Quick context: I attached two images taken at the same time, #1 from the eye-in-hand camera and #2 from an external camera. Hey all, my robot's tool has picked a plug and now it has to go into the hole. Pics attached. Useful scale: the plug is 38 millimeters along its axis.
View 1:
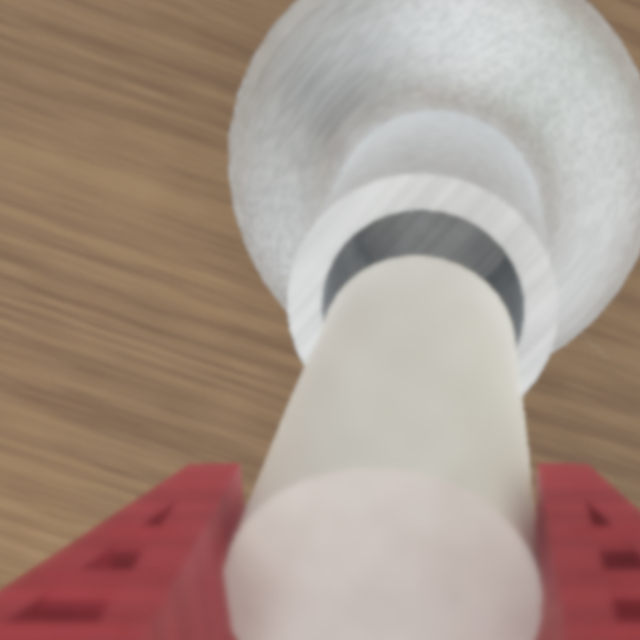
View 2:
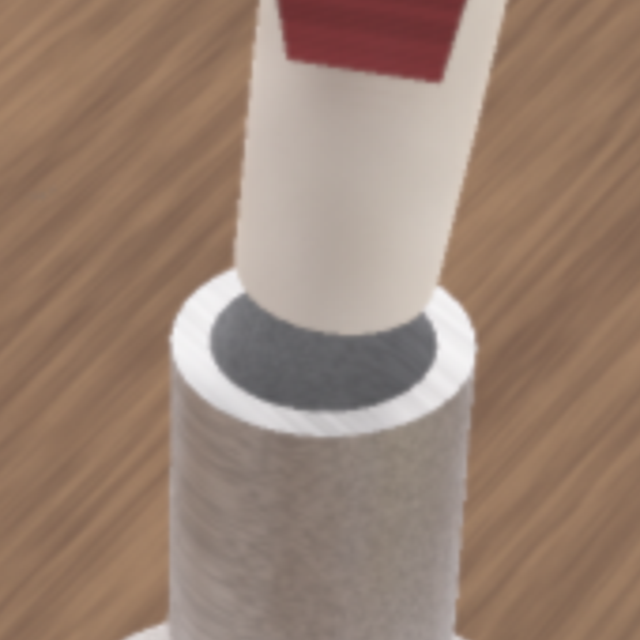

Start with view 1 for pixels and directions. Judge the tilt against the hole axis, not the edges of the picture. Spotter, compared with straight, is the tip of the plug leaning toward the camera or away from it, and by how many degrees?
Toward the camera, 5.7°
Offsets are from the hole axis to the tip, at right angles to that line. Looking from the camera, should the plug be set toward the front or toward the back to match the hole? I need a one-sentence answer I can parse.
It should be set toward the front.
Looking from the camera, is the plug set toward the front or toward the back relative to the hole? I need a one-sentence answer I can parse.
It is set toward the back.
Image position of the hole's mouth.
[423, 311]
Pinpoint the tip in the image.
[418, 346]
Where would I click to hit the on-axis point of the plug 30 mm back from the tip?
[393, 530]
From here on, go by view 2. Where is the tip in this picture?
[335, 270]
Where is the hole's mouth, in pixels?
[323, 341]
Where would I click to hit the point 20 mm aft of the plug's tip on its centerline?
[367, 84]
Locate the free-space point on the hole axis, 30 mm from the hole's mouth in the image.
[335, 59]
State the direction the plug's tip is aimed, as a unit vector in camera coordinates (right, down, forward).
[-0.03, 0.73, 0.69]
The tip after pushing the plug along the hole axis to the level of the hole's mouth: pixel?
[332, 343]
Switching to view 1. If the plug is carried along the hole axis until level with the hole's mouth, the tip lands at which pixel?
[423, 319]
